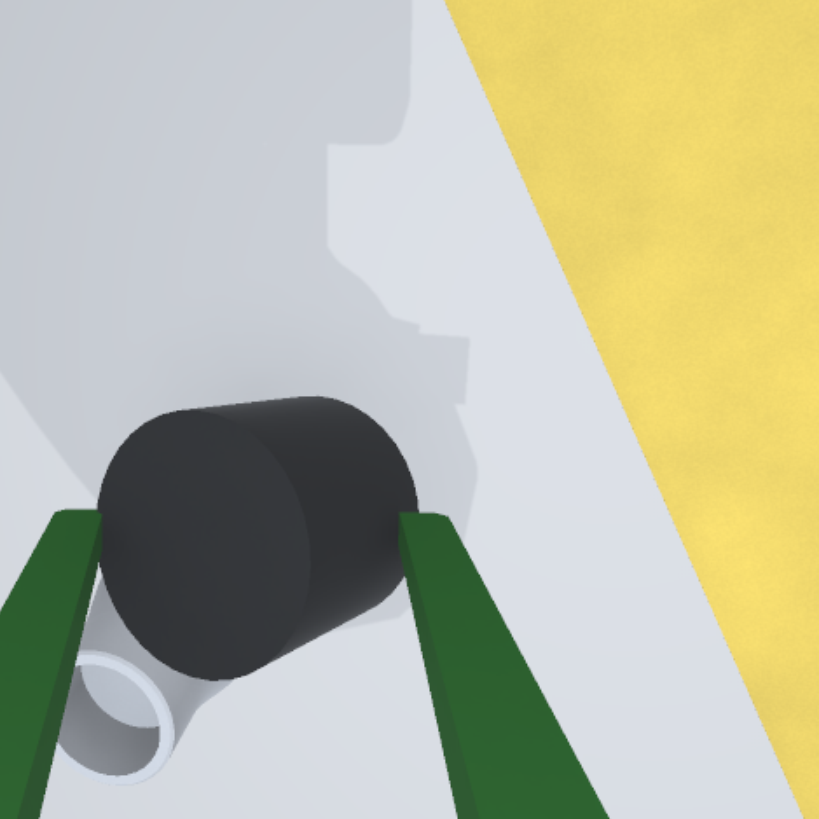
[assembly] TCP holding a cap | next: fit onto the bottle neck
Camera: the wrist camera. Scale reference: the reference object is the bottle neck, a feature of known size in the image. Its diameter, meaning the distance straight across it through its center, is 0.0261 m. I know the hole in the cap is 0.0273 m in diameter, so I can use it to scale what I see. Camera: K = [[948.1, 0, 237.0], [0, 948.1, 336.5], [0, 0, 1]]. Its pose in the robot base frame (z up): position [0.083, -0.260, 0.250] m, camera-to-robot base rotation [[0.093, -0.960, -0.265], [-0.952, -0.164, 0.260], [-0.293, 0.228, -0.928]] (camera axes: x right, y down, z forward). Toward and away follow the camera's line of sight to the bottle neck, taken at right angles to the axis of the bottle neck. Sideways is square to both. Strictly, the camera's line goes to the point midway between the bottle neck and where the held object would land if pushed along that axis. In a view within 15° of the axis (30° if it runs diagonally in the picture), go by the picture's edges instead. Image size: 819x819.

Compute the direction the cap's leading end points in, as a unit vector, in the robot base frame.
[-0.16, -0.33, -0.93]
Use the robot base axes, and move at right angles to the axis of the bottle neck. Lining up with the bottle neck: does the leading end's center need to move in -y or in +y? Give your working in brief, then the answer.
Move right ≈ -9.7 mm, along [-0.41, -0.91, 0.00]
Move away from the camera ≈ 61.4 mm, along [-0.91, 0.41, 0.00]
y: -9.7 × -0.91 + 61.4 × 0.41 = 34.0 mm
So: +y
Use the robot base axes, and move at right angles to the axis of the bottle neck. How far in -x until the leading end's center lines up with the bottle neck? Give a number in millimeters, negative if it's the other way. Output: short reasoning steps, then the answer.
Move right ≈ -9.7 mm, along [-0.41, -0.91, 0.00]
Move away from the camera ≈ 61.4 mm, along [-0.91, 0.41, 0.00]
x: -9.7 × -0.41 + 61.4 × -0.91 = -51.9 mm
So: 51.9
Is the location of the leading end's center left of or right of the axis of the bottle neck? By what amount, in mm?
Right, 9.7 mm
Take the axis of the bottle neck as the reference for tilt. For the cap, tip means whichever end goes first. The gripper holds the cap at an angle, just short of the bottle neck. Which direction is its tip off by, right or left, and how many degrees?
Right, 21 degrees
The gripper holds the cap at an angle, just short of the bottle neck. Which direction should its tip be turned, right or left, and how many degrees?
Left, 21 degrees
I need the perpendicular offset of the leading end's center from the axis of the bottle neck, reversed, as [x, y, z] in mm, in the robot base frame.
[-52.2, 33.8, 0.0]
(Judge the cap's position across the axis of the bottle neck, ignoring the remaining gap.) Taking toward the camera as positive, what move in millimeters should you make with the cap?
-61.4 mm
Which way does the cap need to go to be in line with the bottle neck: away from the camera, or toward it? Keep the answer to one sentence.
It needs to go away from the camera.
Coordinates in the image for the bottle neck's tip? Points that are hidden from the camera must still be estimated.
(102, 720)
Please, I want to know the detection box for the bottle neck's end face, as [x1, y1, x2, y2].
[37, 655, 170, 784]
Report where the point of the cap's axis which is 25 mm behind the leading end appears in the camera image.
(210, 539)
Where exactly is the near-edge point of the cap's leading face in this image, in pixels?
(375, 420)
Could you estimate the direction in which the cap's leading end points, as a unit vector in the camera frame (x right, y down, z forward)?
[0.57, -0.01, 0.82]
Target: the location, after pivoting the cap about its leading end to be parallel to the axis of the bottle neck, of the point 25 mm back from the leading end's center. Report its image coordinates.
(270, 592)
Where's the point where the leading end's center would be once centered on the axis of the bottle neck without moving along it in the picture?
(77, 755)
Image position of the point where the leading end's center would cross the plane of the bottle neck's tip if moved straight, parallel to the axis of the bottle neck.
(330, 481)
